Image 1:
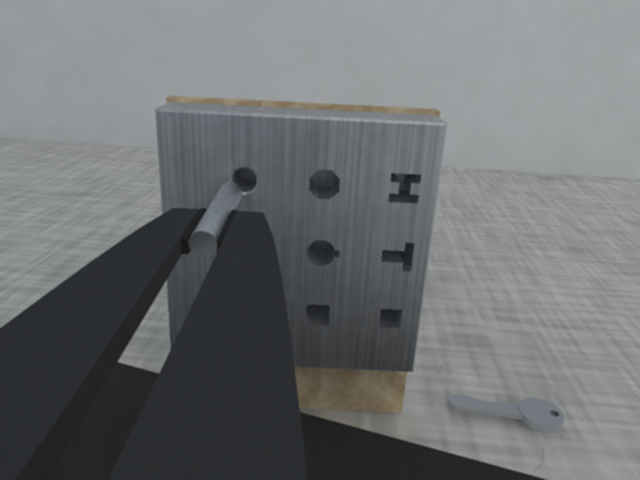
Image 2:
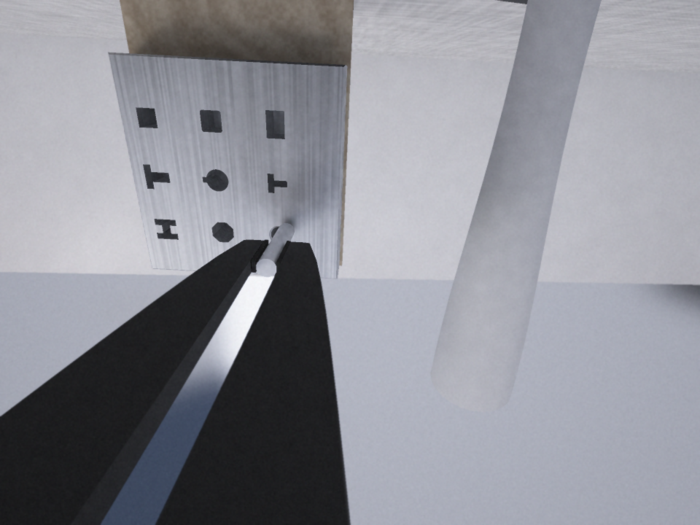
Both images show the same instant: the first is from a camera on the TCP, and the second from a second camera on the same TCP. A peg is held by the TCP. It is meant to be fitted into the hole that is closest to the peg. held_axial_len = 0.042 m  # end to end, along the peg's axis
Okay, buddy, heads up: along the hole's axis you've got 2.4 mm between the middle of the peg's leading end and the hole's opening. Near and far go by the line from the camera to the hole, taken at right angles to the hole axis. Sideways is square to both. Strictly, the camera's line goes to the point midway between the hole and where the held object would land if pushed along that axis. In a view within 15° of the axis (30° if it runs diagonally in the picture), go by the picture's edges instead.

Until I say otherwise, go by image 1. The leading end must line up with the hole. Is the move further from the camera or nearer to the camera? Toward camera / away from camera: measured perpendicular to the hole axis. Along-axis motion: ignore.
Nearer

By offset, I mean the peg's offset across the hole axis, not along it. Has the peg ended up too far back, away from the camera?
Yes

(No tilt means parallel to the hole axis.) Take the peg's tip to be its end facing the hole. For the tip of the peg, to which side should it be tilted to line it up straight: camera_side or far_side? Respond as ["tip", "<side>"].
["tip", "far_side"]

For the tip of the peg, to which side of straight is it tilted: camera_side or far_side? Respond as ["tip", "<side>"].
["tip", "camera_side"]

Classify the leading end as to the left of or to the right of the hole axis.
Left

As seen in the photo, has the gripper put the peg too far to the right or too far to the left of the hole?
It has put it too far to the left.

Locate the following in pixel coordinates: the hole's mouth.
(244, 180)

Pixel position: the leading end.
(231, 192)

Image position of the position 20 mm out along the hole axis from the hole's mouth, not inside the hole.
(234, 198)

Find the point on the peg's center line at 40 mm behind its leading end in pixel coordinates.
(204, 241)

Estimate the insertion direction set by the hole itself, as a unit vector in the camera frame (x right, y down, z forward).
[0.01, -0.36, 0.93]

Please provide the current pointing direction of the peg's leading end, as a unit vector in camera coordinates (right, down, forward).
[0.02, -0.40, 0.92]

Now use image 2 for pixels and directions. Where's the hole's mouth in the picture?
(279, 235)

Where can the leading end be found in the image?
(286, 230)

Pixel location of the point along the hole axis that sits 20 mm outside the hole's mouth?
(270, 253)

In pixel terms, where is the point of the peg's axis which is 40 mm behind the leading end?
(267, 266)

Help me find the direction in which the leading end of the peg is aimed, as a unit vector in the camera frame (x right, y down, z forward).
[0.02, -0.40, 0.92]

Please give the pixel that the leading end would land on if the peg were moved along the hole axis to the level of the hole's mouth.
(287, 228)

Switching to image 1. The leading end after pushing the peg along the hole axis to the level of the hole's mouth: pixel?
(232, 190)
